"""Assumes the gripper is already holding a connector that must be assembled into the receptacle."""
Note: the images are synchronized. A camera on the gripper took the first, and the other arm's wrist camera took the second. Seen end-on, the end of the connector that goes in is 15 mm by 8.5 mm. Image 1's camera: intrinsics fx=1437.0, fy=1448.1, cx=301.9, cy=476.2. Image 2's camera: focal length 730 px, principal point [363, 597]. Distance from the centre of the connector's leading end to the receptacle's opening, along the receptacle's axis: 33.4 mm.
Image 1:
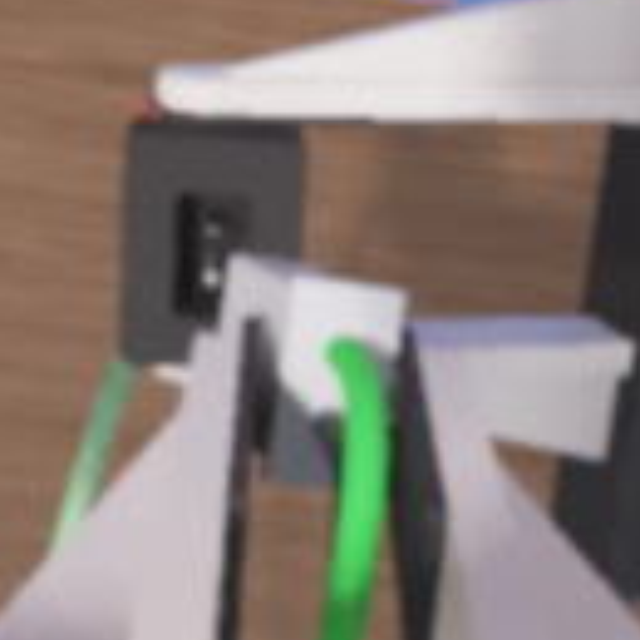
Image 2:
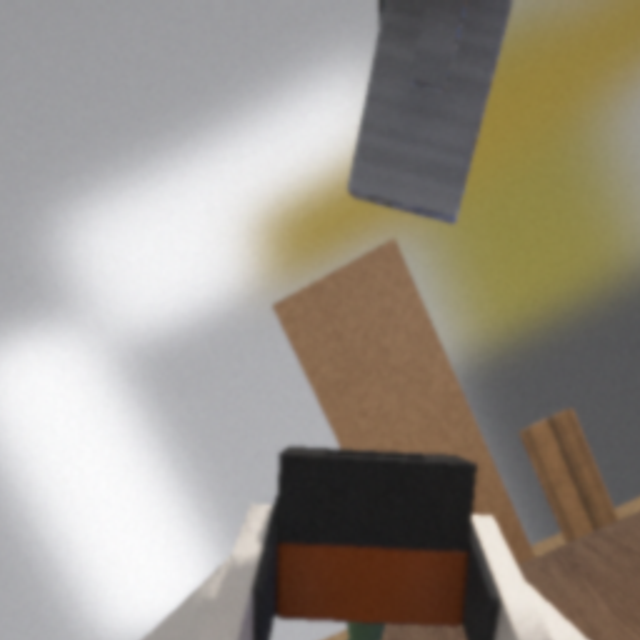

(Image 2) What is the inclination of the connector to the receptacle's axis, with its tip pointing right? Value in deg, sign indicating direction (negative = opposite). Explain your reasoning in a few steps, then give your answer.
Tip at [402, 208]
20 mm back along its center line: [442, 33]
If it were straight, that would be at [412, 38]
The difference has a component of 28.9 px right
At about 7.86 px/mm, that's 28.9 / 7.86 = 3.7 mm
Its rear end leans asin(3.7 / 20) = 11° that way, so its tip points left
=> -11
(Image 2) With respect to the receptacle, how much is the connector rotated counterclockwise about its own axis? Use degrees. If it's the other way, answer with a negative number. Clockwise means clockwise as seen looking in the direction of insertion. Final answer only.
-6
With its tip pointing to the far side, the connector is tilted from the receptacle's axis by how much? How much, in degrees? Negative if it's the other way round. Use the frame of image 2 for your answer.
9
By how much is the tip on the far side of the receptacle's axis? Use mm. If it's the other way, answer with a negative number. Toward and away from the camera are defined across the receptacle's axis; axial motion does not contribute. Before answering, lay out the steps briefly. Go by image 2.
Image 2: tip at [402, 208], receptacle at [375, 454]
Image 1: tip at [262, 335], receptacle at [211, 257]
Let g be the gap along the axis, d the offset away from image 2's camera, and s the offset to the right in image 2
s ≈ 1.8 mm
In image 2 it looks 33.0 mm out along the axis: 1.0 g + 0.06 d = 33.0
In image 1 it looks 5.0 mm across the axis (right is positive): -1.0 d + 0.1 s = 5.0
Solving: g = 33.3 mm, d = -4.8 mm
=> -4.8
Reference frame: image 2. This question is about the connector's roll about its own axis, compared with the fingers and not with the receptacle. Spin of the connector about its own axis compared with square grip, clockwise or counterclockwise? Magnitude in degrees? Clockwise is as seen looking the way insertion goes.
Clockwise, 5 degrees
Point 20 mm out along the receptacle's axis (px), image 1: [211, 307]
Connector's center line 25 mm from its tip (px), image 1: [323, 380]
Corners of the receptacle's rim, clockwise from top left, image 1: [176, 191], [251, 196], [244, 321], [172, 317]
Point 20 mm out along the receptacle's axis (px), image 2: [383, 316]
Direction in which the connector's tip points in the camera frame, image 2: [-0.23, 0.89, 0.39]
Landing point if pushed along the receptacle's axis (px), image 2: [387, 457]
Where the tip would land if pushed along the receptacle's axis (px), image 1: [253, 247]
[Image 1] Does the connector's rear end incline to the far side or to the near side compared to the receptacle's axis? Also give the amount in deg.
Near side, 9 degrees
